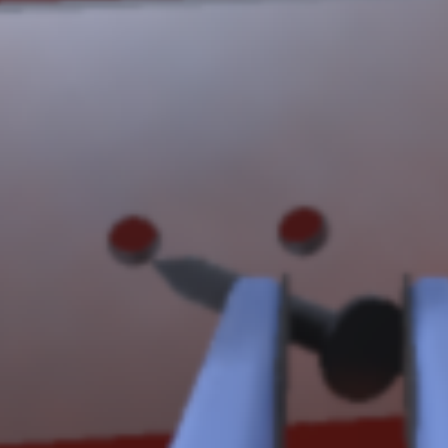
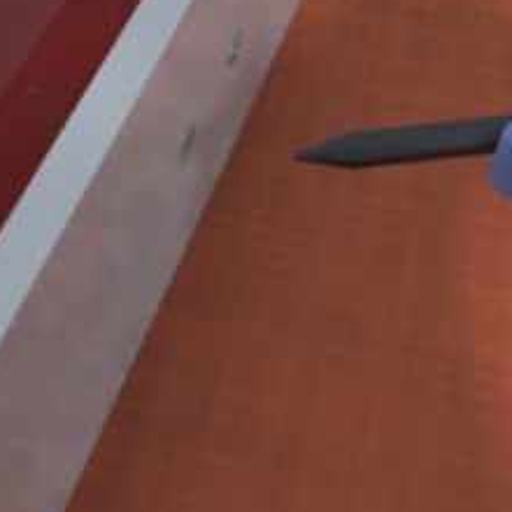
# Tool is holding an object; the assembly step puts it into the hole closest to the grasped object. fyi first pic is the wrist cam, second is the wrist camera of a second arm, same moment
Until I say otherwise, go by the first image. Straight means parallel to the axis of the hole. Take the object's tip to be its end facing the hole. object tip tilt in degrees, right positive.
-29
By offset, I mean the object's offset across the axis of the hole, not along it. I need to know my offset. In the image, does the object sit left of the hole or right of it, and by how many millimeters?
Right of it, 1.7 mm
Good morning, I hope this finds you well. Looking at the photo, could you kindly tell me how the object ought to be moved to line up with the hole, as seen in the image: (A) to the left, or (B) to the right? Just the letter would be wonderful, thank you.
A
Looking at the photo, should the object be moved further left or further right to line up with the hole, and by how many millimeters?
Further left, 1.7 mm
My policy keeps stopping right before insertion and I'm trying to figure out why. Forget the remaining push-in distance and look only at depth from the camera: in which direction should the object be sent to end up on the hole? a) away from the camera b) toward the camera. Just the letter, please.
a
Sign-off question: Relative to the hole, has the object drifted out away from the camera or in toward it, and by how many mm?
In toward the camera, 1.9 mm
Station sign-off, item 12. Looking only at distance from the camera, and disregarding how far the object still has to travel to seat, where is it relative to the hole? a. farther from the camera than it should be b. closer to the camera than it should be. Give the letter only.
b
